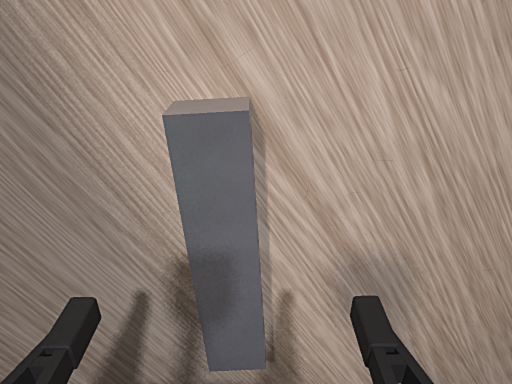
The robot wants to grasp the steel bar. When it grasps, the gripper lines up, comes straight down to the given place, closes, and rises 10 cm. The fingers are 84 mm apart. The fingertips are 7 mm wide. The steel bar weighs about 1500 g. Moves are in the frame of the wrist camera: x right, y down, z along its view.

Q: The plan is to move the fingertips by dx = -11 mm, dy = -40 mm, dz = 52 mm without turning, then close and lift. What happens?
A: The fingers miss it, and close on air.
